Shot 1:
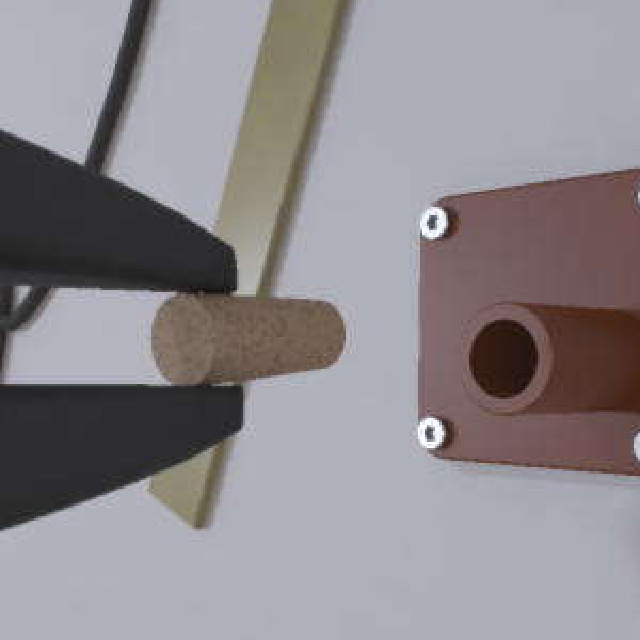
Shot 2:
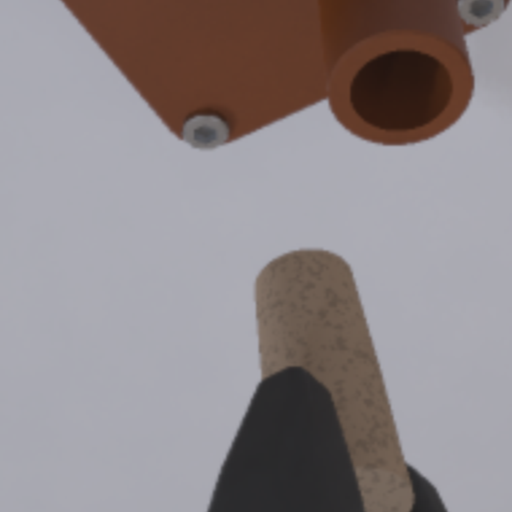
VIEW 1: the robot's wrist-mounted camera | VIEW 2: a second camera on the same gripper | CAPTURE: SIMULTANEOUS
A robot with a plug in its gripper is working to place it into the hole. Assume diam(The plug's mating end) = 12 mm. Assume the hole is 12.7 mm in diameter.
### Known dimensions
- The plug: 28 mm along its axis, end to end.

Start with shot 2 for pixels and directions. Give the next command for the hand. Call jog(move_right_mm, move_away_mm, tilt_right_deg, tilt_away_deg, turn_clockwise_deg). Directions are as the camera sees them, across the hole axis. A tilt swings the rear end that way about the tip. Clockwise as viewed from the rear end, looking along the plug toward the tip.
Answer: jog(13.6, -2.0, -5, -1, 0)
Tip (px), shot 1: (318,334)
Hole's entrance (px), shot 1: (502,358)
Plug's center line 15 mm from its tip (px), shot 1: (250,337)
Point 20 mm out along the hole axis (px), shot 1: (422,357)
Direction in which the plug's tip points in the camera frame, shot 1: [0.74, -0.07, 0.67]
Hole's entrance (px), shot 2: (401,91)
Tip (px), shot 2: (303,283)
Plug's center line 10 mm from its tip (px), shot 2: (317,355)
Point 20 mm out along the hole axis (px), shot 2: (419,202)
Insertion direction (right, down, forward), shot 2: [-0.12, -0.64, 0.76]
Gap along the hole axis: 28.5 mm
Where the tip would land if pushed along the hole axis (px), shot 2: (293,115)
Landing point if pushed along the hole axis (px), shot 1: (435,338)

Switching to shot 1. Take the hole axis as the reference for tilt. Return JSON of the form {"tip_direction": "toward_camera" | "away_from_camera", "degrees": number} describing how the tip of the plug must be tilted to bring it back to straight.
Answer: {"tip_direction": "toward_camera", "degrees": 4}

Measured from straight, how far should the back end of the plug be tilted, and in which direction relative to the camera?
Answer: 4°, away from the camera
